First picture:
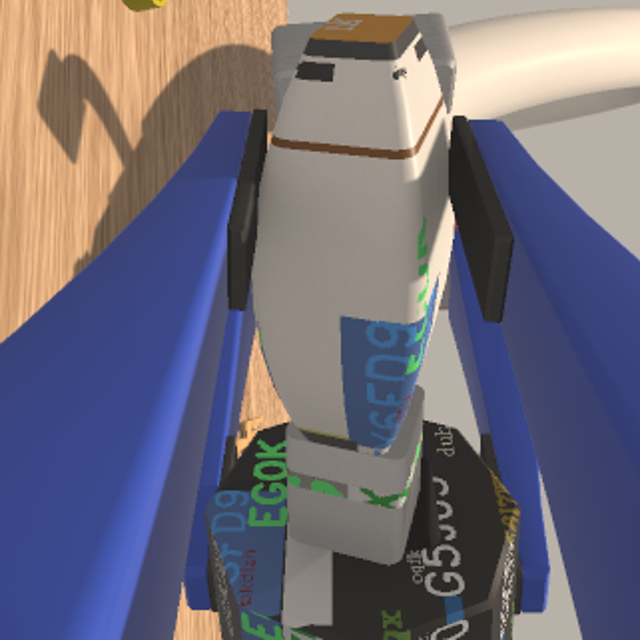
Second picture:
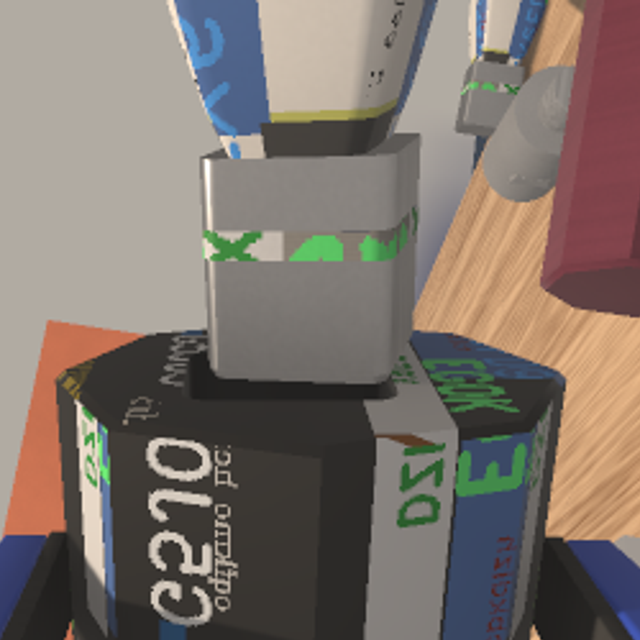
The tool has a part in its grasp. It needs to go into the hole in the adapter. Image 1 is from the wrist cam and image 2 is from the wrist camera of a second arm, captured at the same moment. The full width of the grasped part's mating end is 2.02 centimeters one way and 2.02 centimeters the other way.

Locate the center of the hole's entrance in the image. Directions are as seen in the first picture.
[372, 498]
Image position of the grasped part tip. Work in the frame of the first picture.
[355, 513]
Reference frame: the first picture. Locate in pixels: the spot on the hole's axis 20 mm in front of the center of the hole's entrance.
[370, 412]
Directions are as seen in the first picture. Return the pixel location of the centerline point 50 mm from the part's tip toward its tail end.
[359, 268]
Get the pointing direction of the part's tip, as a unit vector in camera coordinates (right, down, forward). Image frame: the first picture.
[0.02, 0.93, 0.37]
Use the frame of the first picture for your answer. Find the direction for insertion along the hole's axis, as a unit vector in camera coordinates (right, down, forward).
[0.07, 0.91, 0.41]
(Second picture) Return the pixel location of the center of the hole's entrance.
[287, 373]
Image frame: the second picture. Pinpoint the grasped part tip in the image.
[314, 356]
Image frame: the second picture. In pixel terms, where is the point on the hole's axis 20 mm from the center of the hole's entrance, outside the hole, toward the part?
[292, 183]
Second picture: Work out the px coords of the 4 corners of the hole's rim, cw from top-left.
[190, 350], [379, 350], [402, 401], [178, 400]
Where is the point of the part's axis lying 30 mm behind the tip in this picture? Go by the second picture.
[313, 67]
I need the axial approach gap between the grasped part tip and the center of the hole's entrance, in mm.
0.9 mm
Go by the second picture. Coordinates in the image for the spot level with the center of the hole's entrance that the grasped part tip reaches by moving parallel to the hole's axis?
[314, 364]
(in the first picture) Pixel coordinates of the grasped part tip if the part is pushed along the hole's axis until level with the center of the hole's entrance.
[355, 516]
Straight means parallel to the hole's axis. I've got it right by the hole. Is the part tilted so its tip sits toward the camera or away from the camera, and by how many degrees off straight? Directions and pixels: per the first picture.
Tip toward the camera, 3°
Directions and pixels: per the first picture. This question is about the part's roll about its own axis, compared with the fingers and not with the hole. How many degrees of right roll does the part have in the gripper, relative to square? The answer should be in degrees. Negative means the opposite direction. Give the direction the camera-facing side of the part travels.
-16
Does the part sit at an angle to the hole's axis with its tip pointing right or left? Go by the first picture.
left
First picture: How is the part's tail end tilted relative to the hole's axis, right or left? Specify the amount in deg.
right, 2 deg
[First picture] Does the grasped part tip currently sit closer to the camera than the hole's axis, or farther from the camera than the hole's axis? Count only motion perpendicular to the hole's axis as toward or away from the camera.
closer
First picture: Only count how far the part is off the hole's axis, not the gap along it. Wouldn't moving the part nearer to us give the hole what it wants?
No
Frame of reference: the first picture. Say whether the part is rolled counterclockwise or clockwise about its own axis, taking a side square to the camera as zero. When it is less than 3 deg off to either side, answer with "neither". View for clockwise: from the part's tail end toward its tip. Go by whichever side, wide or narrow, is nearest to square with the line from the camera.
clockwise
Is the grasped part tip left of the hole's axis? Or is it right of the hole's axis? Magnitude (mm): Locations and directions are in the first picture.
left, 3.2 mm
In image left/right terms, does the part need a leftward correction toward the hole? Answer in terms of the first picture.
No
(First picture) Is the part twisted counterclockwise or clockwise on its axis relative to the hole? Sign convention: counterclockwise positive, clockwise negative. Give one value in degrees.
-15
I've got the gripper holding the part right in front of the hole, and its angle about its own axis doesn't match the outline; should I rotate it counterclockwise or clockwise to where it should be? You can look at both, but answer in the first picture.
Rotate it 15° counterclockwise.
